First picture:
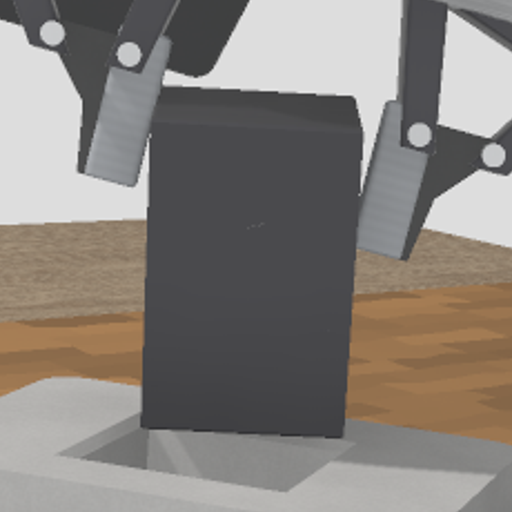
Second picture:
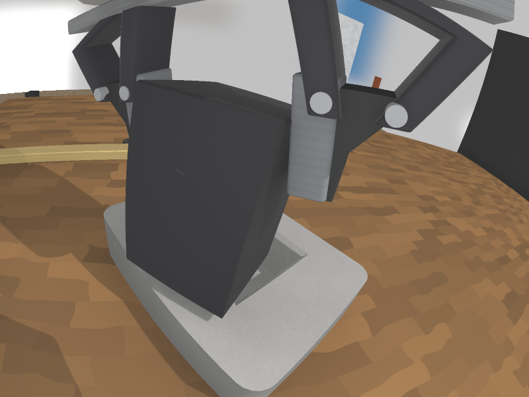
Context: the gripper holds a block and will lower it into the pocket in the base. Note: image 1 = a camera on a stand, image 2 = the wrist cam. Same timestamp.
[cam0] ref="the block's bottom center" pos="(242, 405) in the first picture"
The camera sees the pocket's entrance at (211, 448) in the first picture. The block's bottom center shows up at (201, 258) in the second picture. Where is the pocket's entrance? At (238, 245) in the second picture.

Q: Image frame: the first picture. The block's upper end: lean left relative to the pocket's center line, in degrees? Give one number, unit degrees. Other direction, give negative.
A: +1
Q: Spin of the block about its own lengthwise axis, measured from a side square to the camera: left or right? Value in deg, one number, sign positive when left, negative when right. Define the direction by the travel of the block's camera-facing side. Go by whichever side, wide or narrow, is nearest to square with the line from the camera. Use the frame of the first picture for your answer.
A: 0
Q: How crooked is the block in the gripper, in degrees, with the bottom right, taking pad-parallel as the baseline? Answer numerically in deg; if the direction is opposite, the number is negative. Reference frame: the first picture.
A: +12
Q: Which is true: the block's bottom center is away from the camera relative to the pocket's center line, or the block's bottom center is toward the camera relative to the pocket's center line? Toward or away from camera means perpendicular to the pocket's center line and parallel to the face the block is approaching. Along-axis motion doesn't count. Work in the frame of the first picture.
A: Away
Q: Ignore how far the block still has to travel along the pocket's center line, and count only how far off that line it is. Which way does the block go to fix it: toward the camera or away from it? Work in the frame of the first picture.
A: Toward the camera, 21 mm.
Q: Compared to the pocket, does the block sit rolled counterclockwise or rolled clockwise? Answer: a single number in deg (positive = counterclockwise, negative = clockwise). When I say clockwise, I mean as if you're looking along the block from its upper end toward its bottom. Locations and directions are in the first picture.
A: +19
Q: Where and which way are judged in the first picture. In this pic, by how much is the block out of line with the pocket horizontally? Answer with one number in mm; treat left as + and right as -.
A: -6 mm
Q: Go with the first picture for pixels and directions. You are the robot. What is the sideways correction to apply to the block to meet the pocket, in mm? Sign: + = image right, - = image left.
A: -6 mm
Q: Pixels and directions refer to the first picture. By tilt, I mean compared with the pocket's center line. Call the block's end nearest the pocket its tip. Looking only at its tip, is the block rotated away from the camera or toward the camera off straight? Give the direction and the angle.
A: Away from the camera, 4°
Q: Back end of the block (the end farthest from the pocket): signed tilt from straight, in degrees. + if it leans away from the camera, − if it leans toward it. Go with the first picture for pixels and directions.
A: -4°
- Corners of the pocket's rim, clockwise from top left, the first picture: (68, 454), (150, 412), (345, 443), (279, 488)
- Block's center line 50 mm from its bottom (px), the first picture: (254, 159)
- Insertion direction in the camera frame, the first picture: [-0.09, 0.95, 0.30]
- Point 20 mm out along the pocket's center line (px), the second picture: (246, 207)
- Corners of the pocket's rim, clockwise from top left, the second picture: (170, 234), (239, 207), (302, 253), (236, 299)
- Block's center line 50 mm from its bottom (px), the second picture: (229, 128)
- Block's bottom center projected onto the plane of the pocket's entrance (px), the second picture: (200, 266)
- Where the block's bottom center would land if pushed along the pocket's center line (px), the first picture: (241, 426)
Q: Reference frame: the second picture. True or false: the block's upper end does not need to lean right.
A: true
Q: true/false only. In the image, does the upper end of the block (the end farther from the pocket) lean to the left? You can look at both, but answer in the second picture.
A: false
